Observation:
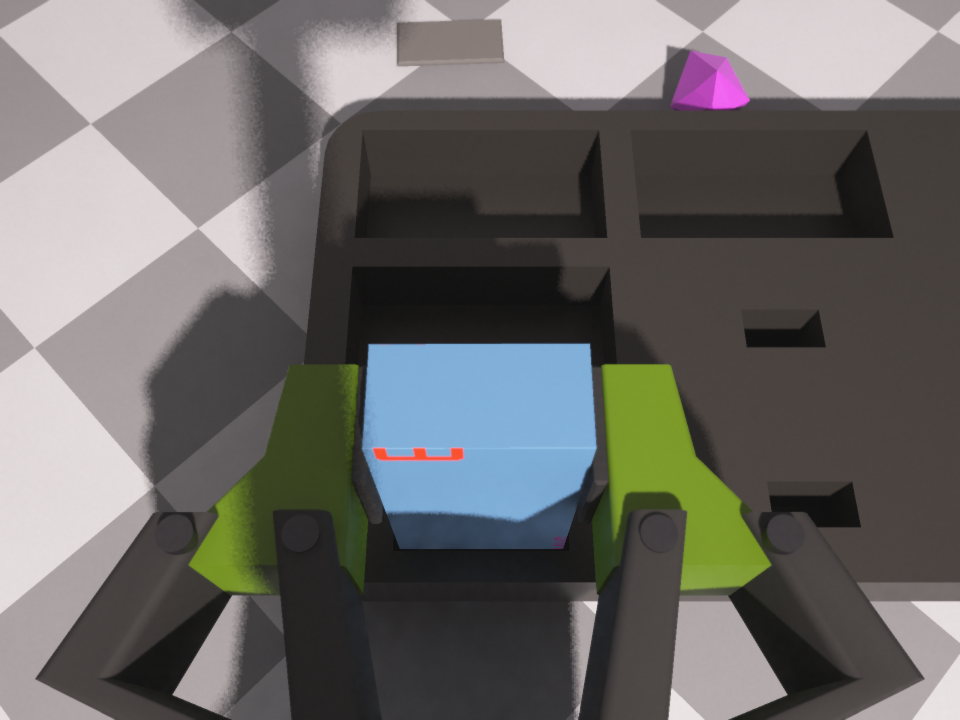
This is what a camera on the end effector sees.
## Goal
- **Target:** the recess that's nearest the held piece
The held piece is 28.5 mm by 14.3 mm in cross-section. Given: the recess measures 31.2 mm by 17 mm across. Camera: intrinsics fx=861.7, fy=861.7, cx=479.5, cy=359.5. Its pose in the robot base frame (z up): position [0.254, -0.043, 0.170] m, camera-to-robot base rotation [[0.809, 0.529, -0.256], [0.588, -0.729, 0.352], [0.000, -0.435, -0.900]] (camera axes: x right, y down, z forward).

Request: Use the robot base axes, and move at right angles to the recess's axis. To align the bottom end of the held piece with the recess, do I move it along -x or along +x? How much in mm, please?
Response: 0.8 mm -x
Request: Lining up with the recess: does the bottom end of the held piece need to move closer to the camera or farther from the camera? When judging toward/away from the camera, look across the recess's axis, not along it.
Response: farther
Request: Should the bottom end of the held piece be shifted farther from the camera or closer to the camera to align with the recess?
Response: farther
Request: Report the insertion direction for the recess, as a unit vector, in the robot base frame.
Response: [0.00, 0.00, -1.00]
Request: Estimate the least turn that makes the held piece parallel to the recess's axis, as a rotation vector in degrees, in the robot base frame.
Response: [0, 0, 0]
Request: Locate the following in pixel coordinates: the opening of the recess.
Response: (481, 504)
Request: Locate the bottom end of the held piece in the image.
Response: (481, 509)
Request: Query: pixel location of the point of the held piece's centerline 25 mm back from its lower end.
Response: (480, 463)
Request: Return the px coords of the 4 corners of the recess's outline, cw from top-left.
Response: (396, 459), (565, 459), (569, 551), (392, 551)
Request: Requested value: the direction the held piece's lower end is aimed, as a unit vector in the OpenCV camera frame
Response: [0.01, 0.44, 0.90]
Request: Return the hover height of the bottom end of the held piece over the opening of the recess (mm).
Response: 1.3
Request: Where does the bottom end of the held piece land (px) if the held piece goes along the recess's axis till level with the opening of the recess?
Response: (481, 511)
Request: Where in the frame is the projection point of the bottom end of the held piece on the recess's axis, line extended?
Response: (481, 502)
